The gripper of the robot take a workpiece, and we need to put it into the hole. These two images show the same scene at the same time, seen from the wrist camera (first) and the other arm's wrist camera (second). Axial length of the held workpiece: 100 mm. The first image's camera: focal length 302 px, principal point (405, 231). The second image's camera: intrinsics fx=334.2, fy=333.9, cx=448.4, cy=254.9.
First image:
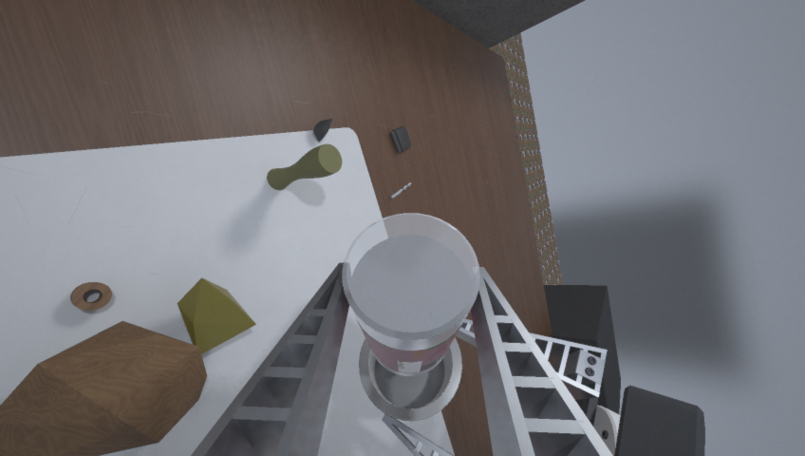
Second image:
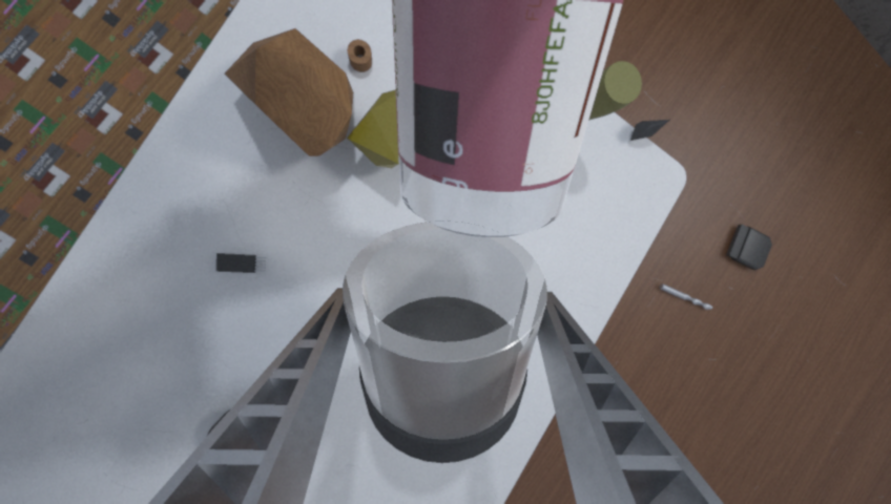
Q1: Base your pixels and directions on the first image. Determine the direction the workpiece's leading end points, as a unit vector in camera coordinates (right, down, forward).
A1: [0.00, 0.53, 0.85]
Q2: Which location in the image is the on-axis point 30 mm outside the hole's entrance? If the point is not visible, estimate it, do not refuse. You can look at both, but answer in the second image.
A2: (446, 204)
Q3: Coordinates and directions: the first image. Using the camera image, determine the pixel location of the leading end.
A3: (409, 332)
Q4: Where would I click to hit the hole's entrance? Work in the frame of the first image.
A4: (410, 360)
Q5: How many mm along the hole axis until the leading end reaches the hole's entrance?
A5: 29.1 mm
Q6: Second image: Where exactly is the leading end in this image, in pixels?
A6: (480, 196)
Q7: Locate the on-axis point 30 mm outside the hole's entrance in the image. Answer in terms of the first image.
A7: (411, 353)
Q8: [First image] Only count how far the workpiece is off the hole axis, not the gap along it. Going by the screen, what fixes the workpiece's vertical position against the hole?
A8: Bring it lower
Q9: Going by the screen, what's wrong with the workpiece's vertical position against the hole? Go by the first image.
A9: It's high
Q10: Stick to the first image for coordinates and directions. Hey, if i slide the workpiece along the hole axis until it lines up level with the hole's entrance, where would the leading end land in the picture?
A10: (408, 340)
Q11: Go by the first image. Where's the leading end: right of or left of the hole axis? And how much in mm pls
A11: 1.2 mm left
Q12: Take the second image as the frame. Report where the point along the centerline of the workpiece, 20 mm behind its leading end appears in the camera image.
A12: (487, 136)
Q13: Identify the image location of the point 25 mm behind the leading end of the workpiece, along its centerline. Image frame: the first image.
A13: (409, 321)
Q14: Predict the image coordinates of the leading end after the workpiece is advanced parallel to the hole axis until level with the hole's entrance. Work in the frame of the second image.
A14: (474, 262)
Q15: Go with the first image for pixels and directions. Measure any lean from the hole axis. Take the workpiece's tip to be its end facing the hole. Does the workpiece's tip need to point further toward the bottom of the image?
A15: No
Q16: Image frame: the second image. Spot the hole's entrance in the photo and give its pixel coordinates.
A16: (445, 274)
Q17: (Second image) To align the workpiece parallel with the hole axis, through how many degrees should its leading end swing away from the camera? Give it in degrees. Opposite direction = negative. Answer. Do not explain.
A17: 1
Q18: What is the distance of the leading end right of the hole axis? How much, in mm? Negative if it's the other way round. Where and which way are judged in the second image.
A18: 10.8
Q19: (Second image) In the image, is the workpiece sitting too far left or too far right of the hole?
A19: Right
